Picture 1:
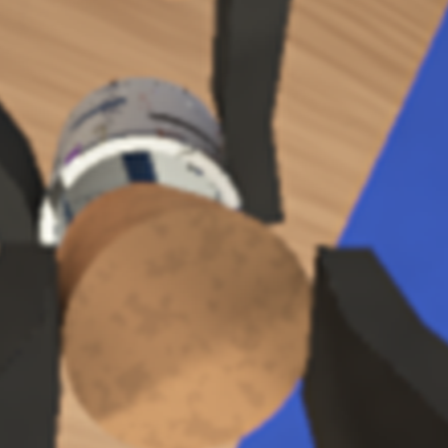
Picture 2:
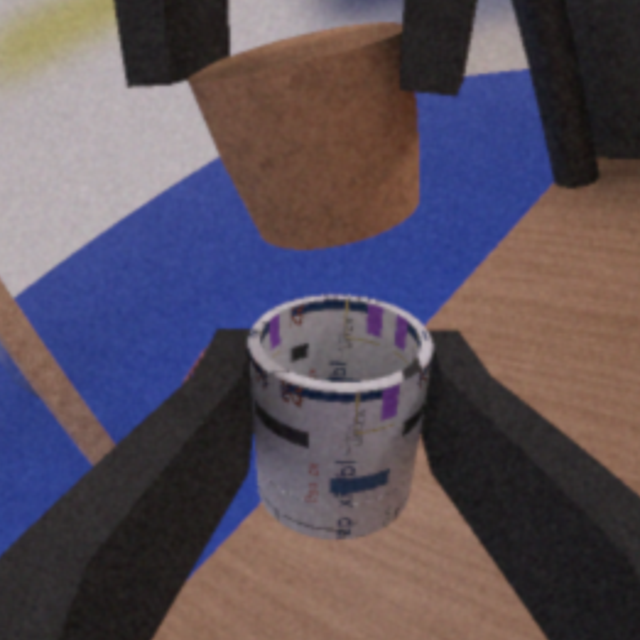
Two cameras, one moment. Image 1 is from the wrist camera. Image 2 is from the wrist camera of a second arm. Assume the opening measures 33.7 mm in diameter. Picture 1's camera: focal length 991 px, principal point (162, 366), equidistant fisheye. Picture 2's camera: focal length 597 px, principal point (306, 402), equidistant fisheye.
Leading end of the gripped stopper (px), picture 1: (143, 270)
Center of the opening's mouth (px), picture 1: (142, 232)
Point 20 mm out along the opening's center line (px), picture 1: (142, 280)
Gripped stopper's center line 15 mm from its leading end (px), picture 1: (166, 301)
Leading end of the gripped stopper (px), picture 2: (338, 209)
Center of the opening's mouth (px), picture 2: (341, 336)
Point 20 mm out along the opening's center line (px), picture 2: (344, 247)
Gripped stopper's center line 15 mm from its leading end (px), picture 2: (317, 129)
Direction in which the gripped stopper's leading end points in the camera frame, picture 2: [0.25, 0.72, 0.64]
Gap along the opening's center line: 29.9 mm
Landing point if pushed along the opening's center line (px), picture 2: (333, 352)
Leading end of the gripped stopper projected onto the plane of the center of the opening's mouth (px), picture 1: (141, 199)

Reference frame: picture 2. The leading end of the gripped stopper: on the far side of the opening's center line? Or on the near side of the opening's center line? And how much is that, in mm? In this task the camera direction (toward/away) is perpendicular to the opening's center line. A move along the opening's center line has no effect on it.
Near side, 6.6 mm

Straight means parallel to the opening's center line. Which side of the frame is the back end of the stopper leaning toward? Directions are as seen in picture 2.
Left

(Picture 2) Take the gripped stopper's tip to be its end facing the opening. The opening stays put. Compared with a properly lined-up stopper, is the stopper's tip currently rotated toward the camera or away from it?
The tip is rotated 5° away from the camera.

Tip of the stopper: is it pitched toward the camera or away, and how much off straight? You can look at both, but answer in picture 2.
Away, 5°

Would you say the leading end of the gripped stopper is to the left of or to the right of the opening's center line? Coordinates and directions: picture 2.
Left

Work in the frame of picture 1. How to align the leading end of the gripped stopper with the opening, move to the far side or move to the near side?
Far side

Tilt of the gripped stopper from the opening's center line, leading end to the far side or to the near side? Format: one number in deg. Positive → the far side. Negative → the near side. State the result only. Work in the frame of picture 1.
8

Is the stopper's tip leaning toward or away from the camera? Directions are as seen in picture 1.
It's leaning away from the camera.
